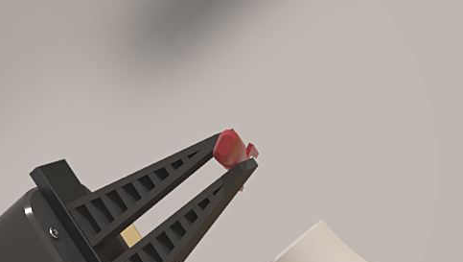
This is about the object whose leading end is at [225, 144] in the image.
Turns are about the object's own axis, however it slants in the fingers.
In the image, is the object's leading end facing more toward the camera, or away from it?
toward
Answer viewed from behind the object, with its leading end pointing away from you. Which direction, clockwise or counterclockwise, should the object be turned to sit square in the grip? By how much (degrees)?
counterclockwise, 31 degrees
